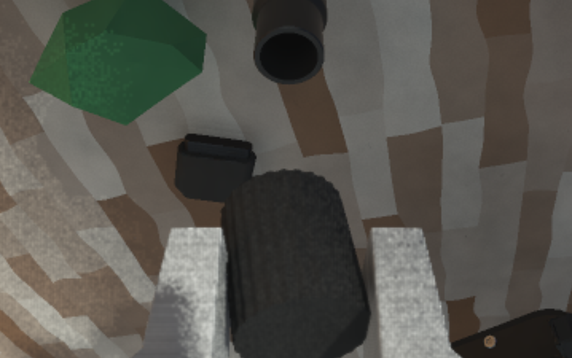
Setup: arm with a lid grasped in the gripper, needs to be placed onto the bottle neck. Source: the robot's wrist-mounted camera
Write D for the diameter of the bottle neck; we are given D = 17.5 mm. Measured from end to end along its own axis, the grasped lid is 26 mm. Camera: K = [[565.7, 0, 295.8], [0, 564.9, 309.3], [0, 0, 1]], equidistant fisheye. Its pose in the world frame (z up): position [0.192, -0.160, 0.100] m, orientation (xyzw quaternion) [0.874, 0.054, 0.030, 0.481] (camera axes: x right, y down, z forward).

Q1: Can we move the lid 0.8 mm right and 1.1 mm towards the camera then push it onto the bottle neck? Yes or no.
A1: No. Swing the lid's back end 9° left, pivoting on its leading end. Then make that move, and guide it straight on.
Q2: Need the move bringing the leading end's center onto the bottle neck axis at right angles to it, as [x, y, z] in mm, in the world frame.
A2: [0.7, 1.2, 0.0]
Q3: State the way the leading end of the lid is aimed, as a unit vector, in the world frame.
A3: [-0.15, -0.02, -0.99]
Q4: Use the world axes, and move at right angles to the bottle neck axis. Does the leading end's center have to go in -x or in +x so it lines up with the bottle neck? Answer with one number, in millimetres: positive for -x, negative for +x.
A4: -0.7
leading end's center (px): [281, 213]
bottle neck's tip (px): [288, 57]
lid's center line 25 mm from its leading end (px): [302, 330]
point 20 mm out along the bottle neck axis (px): [288, 104]
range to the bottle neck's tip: 14.3 cm
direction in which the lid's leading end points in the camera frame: [-0.15, -0.84, 0.53]
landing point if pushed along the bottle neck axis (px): [285, 60]
